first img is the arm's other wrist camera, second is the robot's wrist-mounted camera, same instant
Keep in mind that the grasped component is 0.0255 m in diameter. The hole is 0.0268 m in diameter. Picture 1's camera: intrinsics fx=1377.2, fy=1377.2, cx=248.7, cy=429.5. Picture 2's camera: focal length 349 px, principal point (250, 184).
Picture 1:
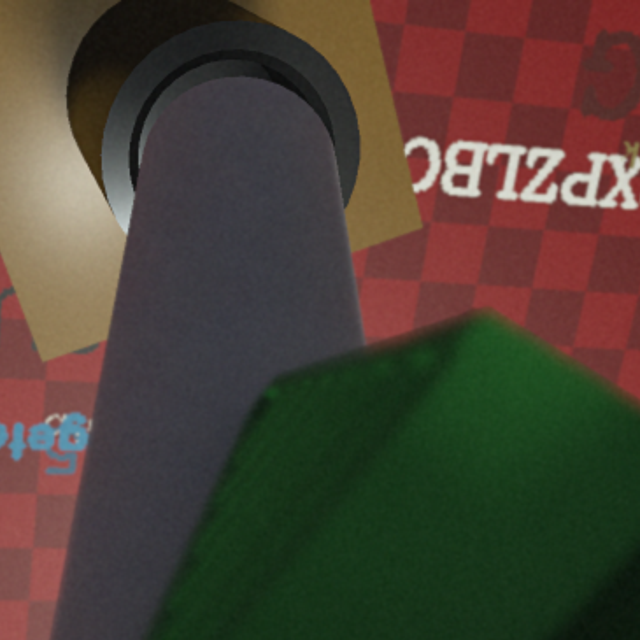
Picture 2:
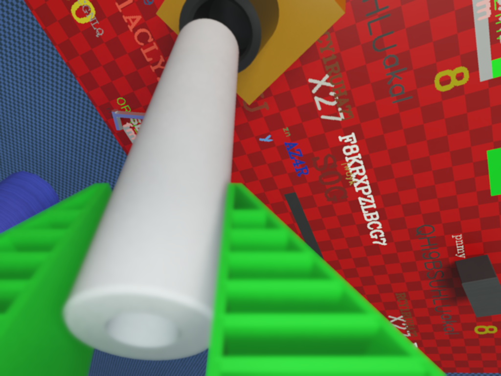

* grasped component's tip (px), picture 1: (239, 173)
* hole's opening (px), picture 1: (233, 157)
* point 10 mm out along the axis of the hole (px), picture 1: (248, 173)
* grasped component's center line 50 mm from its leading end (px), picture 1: (236, 351)
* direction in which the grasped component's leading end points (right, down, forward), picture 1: [0.00, -0.51, 0.86]
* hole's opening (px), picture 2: (219, 33)
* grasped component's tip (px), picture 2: (207, 51)
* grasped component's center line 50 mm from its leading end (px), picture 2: (192, 118)
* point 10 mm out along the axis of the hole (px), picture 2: (212, 38)
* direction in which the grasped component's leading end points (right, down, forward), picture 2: [0.00, -0.68, 0.74]
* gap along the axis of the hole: 17 mm
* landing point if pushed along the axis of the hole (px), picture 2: (219, 41)
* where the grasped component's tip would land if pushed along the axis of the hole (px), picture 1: (212, 146)

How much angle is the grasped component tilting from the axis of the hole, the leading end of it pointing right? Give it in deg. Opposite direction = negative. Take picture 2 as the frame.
-13

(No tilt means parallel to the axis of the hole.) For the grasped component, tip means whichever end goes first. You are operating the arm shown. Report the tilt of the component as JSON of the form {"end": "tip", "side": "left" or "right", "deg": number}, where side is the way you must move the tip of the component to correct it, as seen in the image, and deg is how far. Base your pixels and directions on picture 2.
{"end": "tip", "side": "right", "deg": 13}

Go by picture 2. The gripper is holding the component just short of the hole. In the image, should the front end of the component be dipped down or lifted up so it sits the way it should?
down

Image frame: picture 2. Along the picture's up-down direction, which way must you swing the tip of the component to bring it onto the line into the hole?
Downward

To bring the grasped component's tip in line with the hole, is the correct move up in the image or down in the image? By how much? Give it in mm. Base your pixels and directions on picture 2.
up, 3 mm

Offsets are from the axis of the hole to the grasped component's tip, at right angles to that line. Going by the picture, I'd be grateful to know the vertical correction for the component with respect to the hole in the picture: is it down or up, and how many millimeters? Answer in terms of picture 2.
Up, 3 mm

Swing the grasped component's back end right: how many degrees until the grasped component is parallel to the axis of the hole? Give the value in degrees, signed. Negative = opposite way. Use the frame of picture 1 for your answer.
13
